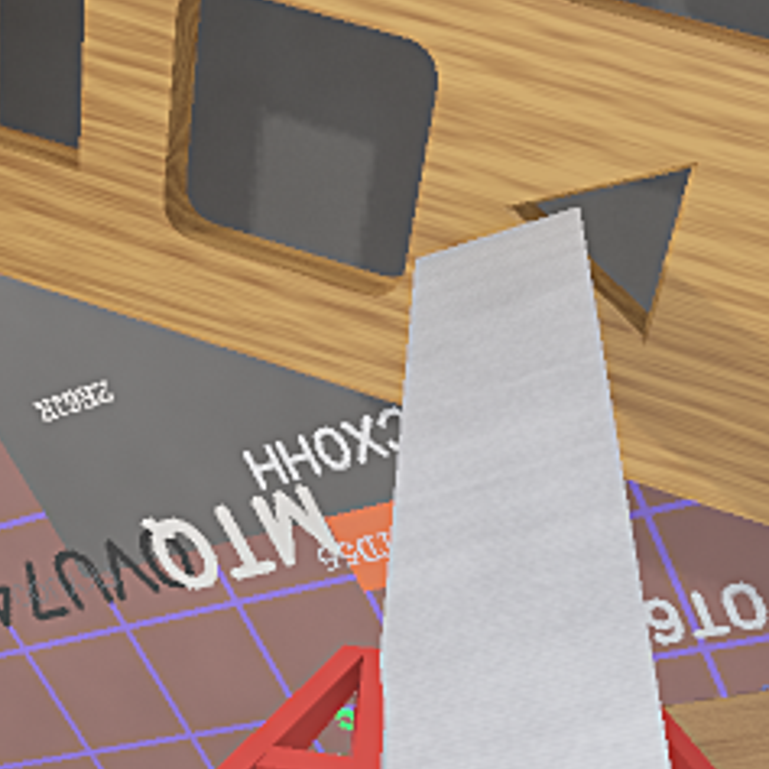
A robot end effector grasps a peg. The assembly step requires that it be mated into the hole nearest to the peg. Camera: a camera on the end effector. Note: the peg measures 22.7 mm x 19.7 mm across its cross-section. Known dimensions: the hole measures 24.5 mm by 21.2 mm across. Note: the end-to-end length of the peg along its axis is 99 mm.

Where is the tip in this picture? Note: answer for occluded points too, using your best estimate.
(512, 275)
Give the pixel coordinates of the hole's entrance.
(613, 241)
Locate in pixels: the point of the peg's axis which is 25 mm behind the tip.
(516, 368)
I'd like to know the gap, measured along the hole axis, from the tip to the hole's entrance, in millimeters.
3.0
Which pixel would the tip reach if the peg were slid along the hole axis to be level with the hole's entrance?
(517, 267)
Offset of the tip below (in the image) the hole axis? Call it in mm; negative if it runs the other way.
5.4
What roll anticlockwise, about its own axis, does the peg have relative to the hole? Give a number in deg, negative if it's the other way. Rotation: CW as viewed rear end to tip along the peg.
0
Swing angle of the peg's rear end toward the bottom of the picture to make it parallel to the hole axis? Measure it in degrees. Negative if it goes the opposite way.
-3
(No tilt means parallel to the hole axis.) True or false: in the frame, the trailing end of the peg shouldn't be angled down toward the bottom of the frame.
True
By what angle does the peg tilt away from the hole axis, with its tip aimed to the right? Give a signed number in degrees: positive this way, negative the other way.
-16
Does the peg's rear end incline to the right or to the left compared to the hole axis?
right
